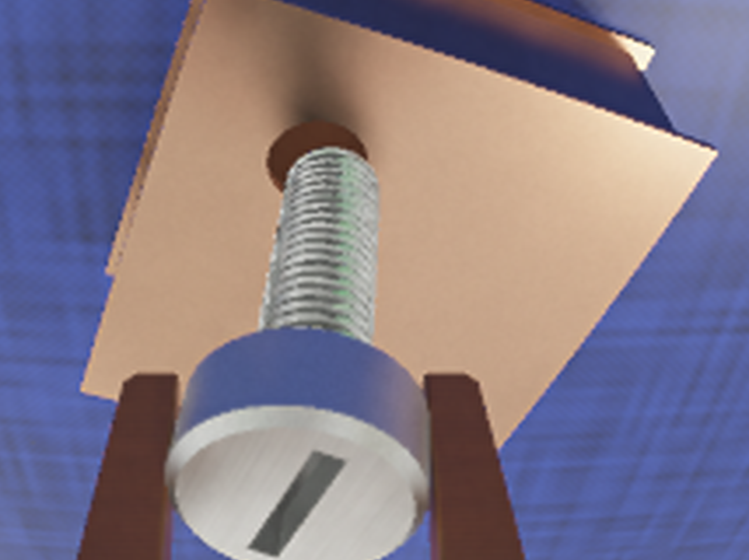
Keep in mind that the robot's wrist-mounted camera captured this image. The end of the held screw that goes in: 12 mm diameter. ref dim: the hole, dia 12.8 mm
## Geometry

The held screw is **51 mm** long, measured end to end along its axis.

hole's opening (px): [317, 163]
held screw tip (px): [333, 185]
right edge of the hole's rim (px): [368, 161]
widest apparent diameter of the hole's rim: 102 px
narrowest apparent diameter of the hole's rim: 82 px
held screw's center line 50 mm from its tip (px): [294, 502]
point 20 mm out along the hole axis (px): [320, 270]
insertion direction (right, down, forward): [-0.01, -0.59, 0.81]
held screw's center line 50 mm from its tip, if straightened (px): [350, 527]
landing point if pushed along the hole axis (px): [332, 177]

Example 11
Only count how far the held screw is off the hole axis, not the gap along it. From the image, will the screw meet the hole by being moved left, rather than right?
Yes

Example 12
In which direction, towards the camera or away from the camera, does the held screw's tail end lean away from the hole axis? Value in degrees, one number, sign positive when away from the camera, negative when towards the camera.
-4.3

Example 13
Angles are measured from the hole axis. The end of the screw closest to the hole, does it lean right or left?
It leans right.

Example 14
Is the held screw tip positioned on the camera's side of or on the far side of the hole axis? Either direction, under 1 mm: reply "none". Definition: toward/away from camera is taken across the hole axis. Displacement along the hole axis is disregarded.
far side

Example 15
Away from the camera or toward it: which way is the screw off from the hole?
away
